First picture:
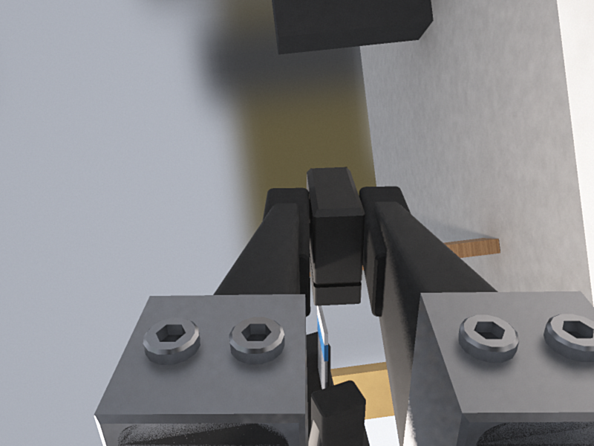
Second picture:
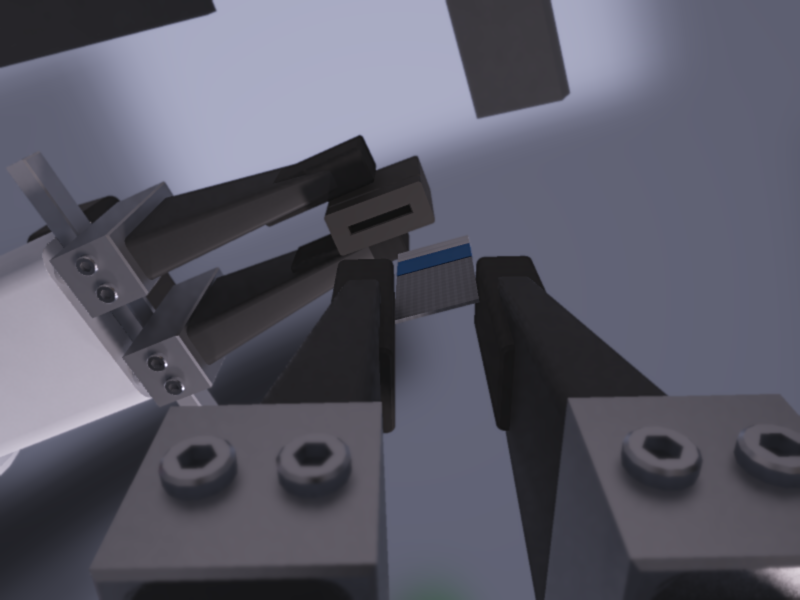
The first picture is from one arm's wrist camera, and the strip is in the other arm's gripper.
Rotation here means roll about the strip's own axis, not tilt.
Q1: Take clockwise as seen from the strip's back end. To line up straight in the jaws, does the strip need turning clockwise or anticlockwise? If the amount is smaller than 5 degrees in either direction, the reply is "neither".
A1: clockwise
